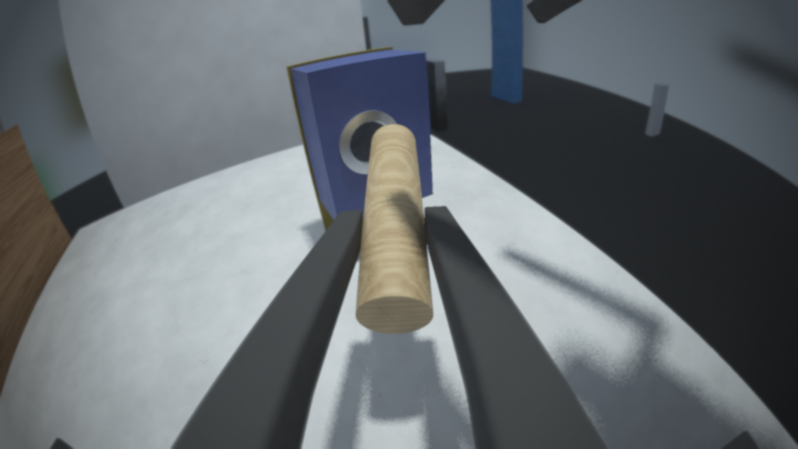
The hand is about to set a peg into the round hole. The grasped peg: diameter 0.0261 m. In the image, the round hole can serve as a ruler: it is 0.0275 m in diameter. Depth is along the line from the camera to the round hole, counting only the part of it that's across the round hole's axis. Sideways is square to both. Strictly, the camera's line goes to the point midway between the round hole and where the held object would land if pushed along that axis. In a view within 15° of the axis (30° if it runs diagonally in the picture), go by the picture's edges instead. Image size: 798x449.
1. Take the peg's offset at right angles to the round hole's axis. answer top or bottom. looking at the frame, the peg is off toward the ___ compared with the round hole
top
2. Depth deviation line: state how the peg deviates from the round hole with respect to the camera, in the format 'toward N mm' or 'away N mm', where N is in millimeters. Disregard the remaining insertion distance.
away 3.7 mm
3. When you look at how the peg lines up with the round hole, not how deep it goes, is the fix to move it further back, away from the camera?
No
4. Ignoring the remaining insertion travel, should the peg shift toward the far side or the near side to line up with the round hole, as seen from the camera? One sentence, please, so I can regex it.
It should shift toward the near side.
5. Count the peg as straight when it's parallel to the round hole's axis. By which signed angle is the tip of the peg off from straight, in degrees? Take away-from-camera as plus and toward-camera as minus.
+16°
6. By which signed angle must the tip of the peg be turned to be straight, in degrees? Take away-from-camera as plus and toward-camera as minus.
-16°
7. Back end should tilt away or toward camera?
away
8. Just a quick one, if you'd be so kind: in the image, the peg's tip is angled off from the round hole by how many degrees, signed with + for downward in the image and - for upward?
-25°
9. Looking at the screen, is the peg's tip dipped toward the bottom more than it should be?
No
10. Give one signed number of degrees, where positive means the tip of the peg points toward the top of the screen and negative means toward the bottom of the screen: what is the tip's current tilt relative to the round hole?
25
